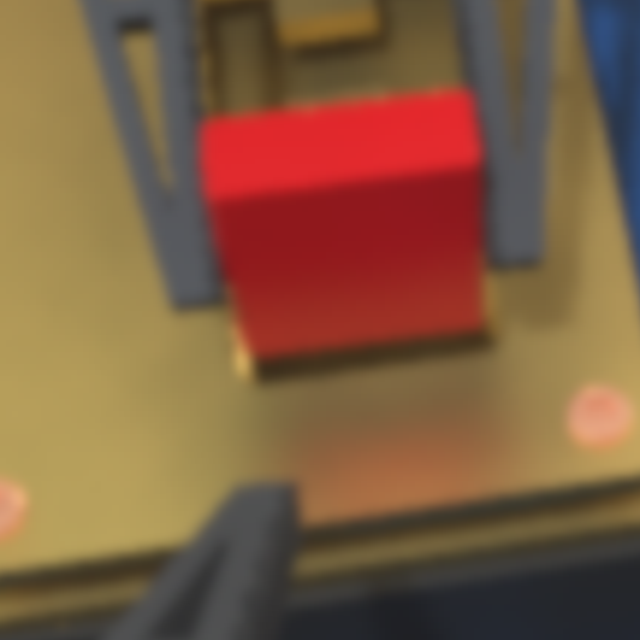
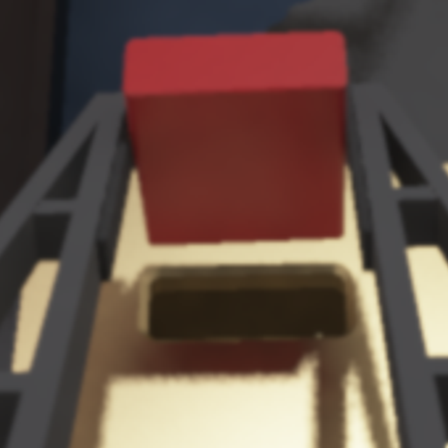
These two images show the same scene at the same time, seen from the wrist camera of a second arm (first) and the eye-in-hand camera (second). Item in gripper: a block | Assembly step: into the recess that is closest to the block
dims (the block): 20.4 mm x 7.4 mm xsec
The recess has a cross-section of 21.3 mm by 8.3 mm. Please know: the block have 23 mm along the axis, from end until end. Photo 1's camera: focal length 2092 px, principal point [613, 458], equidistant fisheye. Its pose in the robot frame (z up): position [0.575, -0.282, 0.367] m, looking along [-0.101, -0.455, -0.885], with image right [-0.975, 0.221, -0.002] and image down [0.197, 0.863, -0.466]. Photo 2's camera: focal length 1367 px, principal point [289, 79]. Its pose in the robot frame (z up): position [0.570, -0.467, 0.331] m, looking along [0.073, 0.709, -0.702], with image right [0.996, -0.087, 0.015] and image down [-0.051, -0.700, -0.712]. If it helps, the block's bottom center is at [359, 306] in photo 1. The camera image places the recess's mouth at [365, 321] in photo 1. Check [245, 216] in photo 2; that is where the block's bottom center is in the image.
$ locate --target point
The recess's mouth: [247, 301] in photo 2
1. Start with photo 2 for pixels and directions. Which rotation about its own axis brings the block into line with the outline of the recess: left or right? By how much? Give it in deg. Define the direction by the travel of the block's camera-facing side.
0°
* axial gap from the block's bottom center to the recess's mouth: 9.1 mm
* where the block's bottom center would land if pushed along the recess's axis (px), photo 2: [246, 270]
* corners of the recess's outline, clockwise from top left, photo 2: [148, 271], [344, 267], [349, 331], [145, 335]
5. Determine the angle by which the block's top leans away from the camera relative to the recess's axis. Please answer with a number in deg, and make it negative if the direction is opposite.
-1
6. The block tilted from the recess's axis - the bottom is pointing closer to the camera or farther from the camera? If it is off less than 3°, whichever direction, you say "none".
none
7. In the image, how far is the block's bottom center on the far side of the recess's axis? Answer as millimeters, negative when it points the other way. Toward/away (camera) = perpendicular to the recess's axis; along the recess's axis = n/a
4.1
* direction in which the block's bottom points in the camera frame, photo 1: [-0.03, 0.48, 0.88]
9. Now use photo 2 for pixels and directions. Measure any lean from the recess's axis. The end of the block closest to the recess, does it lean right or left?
It leans right.
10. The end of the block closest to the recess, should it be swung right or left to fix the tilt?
It should be swung left.
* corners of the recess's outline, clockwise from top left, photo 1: [241, 301], [478, 264], [492, 343], [249, 380]
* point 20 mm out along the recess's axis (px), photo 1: [339, 191]
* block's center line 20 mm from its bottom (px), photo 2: [236, 81]
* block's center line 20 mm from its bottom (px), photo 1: [341, 162]
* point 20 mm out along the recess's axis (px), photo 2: [246, 177]
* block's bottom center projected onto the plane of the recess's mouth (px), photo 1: [371, 361]
